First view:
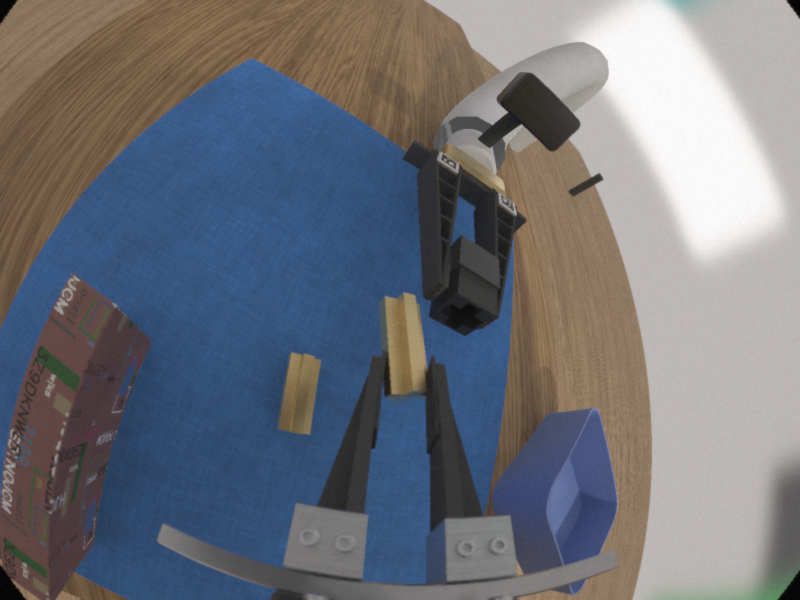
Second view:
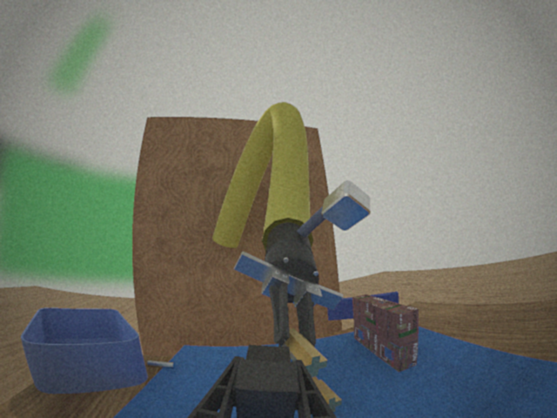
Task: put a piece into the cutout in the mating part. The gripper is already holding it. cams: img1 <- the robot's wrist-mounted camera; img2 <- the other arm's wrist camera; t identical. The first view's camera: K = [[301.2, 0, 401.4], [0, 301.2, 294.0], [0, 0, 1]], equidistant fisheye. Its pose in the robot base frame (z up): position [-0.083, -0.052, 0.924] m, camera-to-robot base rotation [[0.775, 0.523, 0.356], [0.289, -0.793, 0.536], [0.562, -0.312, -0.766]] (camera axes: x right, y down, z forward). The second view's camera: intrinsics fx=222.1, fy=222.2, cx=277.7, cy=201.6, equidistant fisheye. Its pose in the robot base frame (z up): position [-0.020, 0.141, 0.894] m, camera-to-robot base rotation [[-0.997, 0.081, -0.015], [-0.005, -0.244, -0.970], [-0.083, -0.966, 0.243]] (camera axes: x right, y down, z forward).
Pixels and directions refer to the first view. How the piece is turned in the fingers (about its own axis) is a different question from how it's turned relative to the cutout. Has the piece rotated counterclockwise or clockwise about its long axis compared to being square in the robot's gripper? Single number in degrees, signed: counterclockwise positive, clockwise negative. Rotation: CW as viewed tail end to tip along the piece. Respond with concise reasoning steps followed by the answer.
Across its tip, its midline runs from (381, 299) to (415, 306)
Square in the fingers, that would run from (379, 303) to (418, 302)
So it's rolled about 24° clockwise
Final answer: -24

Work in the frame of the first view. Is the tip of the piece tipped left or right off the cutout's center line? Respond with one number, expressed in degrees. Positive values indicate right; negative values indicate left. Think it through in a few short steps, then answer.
Tip at (399, 303)
30 mm back along its center line: (405, 370)
If it were straight, that would be at (383, 363)
The difference has a component of 21.7 px right
At about 2.63 px/mm, that's 21.7 / 2.63 = 8.3 mm
Its tail end leans asin(8.3 / 30) = 16° that way, so its tip points left
Final answer: -16

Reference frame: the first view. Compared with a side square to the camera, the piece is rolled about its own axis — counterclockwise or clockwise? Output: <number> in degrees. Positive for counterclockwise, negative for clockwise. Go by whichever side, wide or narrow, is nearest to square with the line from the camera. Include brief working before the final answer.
Across its tip, its midline runs from (381, 299) to (415, 306)
Square to the camera, that would run from (379, 305) to (418, 301)
So it's rolled about 33° clockwise
Final answer: -33

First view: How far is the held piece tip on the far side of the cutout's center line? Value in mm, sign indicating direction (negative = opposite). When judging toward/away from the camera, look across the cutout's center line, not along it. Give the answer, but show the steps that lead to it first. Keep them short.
The first view: tip at (399, 303), cutout at (462, 317)
The second view: tip at (315, 366), cutout at (268, 360)
Let g be the gap along the axis, d the offset away from the first view's camera, and s the offset to the right in the first view
s ≈ -28.4 mm
In the first view it looks -3.6 mm out along the axis: 0.78 g + 0.62 d + 0.08 s = -3.6
In the second view it looks -3.6 mm out along the axis: 0.59 g - 0.71 d + 0.38 s = -3.6
Solving: g = 3.8 mm, d = -7.0 mm
Final answer: -7.0

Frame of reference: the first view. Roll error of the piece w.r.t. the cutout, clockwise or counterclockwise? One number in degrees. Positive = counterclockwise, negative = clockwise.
-1

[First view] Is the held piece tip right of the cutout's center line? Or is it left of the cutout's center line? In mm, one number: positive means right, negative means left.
-28.4

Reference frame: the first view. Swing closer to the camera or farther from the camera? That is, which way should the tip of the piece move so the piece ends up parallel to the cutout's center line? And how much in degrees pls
farther, 10°

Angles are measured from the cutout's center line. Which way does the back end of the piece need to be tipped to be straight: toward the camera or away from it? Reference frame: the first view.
The back end needs to be tipped toward the camera.
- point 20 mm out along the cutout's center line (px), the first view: (458, 354)
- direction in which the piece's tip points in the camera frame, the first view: [-0.08, -0.85, 0.53]
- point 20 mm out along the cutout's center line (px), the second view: (269, 343)
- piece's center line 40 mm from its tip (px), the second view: (290, 338)
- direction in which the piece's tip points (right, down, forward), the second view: [0.33, -0.07, -0.94]
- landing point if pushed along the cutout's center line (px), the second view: (316, 370)
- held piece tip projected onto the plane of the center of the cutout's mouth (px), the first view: (400, 296)

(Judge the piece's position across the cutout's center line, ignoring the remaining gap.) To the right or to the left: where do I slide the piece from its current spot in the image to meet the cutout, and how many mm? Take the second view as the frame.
To the left, 26.7 mm
